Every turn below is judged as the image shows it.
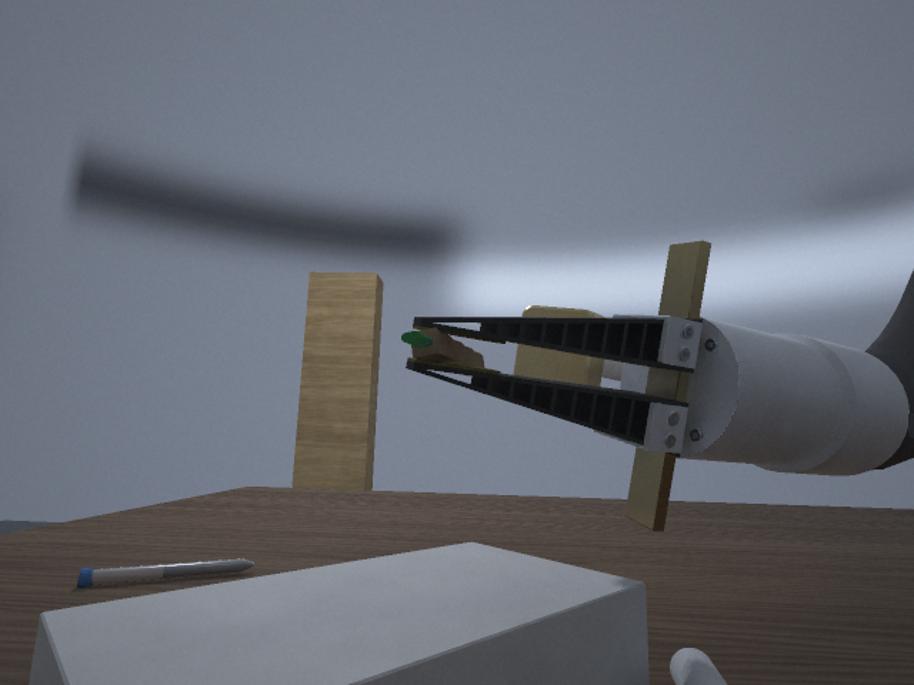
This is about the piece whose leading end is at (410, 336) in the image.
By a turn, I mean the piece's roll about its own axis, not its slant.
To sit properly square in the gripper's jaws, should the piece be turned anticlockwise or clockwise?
Clockwise
